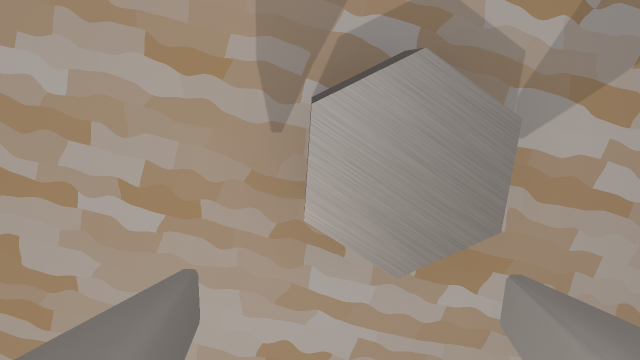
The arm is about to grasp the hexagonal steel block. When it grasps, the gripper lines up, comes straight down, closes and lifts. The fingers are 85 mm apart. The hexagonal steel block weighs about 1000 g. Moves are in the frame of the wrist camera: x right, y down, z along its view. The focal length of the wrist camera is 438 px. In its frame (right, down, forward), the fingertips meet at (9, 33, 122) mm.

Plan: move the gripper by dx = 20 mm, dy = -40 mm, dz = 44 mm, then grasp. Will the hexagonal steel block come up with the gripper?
Yes.

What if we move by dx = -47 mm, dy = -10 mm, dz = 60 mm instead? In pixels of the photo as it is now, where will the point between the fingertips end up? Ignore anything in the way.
(228, 236)

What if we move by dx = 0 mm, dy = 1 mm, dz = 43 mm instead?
(344, 268)
